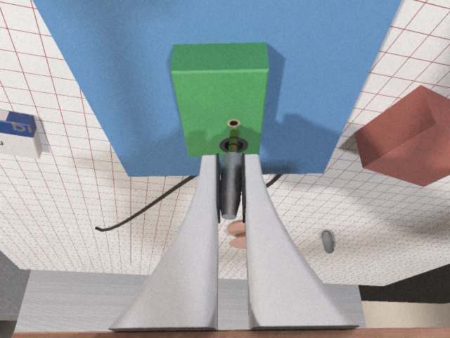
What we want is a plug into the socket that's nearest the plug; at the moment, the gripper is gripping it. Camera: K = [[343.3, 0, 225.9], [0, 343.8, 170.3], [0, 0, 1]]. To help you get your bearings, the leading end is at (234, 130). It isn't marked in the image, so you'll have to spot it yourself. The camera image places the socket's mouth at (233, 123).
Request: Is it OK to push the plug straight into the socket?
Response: No. Swing the plug's rear end 4.0° right, pivoting on its leading end. Then slide it straight in.
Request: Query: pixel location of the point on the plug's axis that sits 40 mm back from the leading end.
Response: (228, 215)
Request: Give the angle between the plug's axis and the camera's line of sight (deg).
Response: 53.0°
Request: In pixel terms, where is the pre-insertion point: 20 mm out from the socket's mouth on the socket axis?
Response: (234, 161)
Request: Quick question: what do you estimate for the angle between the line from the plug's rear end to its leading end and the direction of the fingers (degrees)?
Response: 4.0°
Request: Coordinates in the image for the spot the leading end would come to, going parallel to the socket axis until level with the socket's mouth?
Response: (233, 123)
